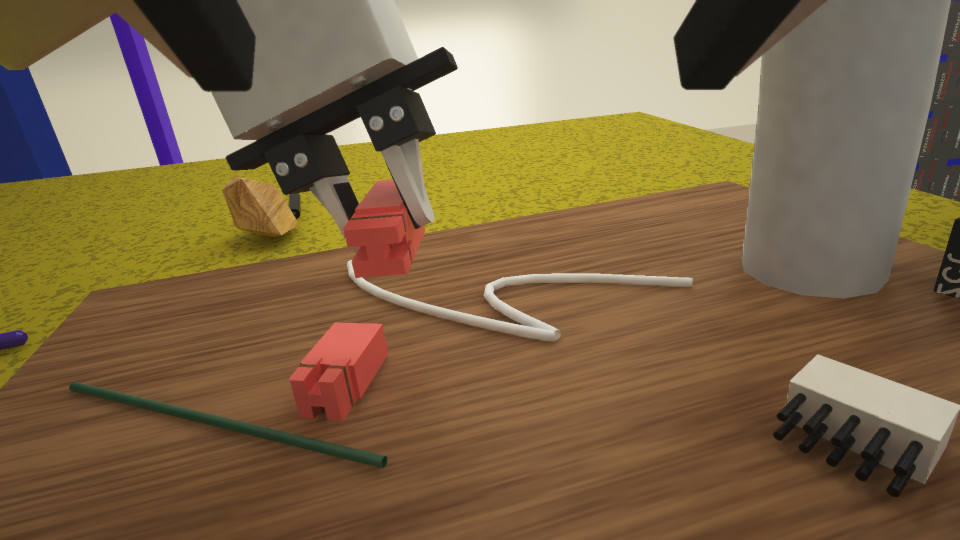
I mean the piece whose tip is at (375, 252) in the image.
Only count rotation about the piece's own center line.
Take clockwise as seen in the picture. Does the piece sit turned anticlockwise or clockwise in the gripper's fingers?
clockwise
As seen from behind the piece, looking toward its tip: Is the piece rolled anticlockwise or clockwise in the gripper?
anticlockwise
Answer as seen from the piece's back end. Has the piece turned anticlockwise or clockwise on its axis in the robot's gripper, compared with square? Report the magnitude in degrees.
anticlockwise, 18°
